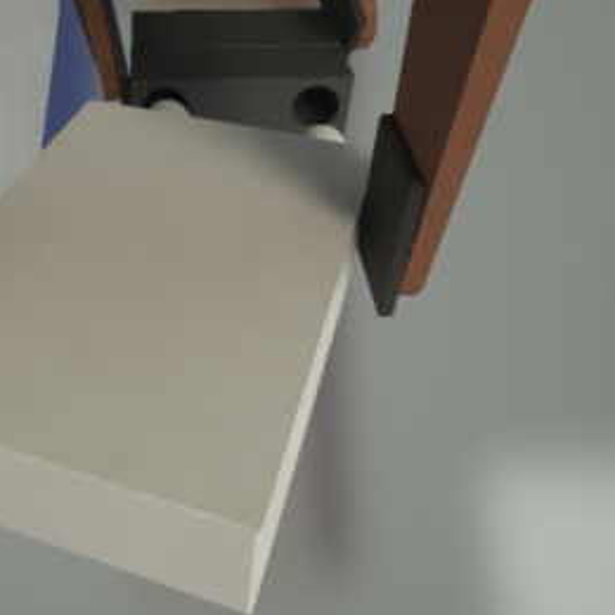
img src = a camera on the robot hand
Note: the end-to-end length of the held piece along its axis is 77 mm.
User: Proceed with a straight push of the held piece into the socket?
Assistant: Not yet. Swing the held piece's back end 21° right and 6° away from the camera, pivoting on its leading end. Then push it straight in.
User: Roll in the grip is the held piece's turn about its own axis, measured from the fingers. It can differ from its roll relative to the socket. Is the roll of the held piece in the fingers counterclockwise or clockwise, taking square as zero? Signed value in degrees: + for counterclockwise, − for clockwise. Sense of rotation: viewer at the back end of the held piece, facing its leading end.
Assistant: 0
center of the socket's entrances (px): x=240, y=109
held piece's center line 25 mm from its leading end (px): x=198, y=211
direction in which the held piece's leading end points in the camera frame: [0.35, -0.62, 0.70]
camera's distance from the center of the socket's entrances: 14.0 cm
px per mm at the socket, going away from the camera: 4.8
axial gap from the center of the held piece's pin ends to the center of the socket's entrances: 7.3 mm
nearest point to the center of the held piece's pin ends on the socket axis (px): x=244, y=131
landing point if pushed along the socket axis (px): x=240, y=109
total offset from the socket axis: 0.1 mm
